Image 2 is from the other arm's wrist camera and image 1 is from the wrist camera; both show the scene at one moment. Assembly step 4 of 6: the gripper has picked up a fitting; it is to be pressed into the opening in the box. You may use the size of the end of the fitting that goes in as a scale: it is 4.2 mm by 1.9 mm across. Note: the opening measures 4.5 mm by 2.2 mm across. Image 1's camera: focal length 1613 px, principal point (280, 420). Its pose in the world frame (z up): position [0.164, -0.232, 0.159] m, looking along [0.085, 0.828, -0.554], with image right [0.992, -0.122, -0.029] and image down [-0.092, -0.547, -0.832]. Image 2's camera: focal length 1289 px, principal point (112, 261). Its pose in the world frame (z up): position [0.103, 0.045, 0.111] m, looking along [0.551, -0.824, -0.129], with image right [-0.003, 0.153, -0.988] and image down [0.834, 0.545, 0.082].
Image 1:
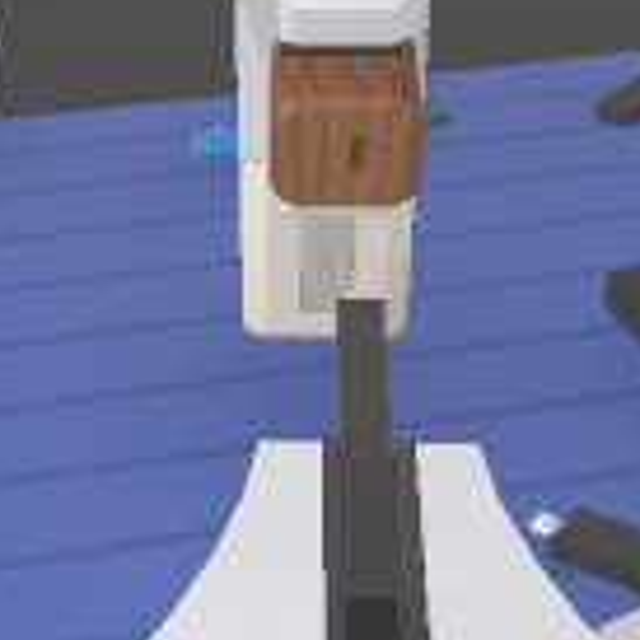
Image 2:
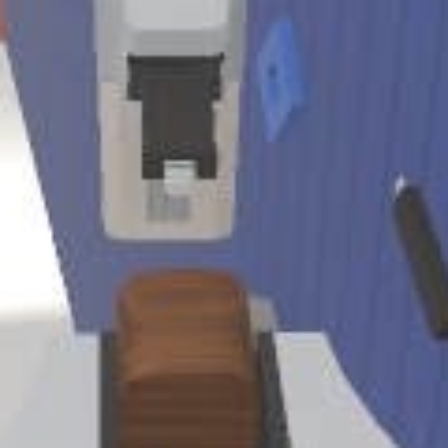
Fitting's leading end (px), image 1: (357, 306)
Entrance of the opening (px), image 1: (361, 154)
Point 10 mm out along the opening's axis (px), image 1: (363, 207)
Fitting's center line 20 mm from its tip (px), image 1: (362, 449)
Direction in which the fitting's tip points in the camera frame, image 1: [0.01, -0.69, 0.72]
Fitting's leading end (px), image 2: (180, 189)
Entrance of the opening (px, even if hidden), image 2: (174, 329)
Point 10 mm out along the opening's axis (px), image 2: (171, 271)
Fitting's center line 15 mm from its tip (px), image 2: (178, 122)
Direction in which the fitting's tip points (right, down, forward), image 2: [-0.02, 0.66, -0.75]
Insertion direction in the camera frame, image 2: [0.01, 0.66, -0.75]
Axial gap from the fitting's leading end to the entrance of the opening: 25 mm
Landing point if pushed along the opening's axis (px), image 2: (190, 322)
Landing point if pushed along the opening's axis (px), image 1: (351, 168)

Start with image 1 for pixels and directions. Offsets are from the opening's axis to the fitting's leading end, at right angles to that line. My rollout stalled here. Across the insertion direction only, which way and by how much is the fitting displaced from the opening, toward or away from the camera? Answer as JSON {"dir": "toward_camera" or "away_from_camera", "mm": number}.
{"dir": "away_from_camera", "mm": 2}

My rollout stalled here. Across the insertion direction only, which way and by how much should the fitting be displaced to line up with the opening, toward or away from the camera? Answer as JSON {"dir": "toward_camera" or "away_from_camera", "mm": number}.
{"dir": "toward_camera", "mm": 2}

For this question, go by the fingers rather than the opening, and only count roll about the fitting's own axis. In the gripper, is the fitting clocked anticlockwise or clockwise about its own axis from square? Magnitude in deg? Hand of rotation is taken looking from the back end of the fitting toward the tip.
Unclear from this view: somewhere between 4° clockwise and 24° anticlockwise. I'd look again from closer, or from another side.

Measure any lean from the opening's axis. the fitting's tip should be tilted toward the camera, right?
no

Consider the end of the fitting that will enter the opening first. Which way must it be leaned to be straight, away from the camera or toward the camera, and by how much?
Away from the camera, 2°

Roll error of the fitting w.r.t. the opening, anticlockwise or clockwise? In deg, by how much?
Unclear from this view: probably between 9° clockwise and 20° anticlockwise. I'd look again from closer, or from another side.
